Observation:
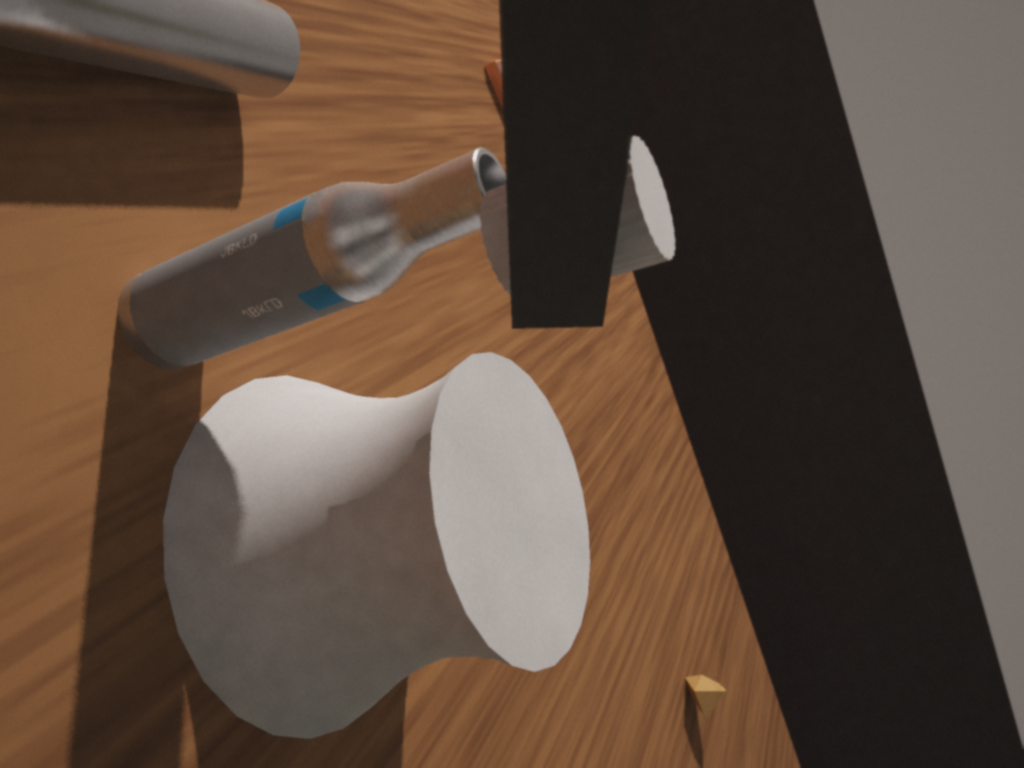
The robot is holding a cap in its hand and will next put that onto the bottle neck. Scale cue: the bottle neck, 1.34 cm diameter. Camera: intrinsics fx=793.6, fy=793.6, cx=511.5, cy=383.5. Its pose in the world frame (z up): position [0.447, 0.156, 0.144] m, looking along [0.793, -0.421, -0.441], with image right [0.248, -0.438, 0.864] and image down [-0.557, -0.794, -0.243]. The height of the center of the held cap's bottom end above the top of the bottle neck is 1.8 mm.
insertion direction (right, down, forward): [-0.86, 0.24, 0.44]
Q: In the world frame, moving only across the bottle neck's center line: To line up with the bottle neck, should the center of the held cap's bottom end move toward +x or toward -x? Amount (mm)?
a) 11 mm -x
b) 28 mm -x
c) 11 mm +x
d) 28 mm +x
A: c
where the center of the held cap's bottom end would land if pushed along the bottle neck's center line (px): (500, 250)
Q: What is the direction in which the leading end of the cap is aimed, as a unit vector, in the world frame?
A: [0.00, 0.03, -1.00]
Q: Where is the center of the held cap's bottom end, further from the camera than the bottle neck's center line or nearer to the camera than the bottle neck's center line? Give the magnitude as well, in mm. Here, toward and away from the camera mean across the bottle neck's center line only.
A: nearer, 8 mm
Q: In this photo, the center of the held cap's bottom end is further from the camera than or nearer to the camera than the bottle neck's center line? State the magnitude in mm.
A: nearer, 8 mm
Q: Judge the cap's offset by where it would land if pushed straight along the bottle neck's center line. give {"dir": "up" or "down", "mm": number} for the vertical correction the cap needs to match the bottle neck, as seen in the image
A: {"dir": "up", "mm": 11}
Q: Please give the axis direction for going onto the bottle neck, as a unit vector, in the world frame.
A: [0.00, 0.00, -1.00]
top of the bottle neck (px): (494, 183)
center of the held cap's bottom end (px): (509, 246)
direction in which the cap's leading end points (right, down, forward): [-0.88, 0.22, 0.43]
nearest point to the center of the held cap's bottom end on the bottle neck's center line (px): (503, 179)
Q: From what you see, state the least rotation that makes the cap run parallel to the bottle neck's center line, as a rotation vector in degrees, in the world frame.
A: [-2, 0, 0]
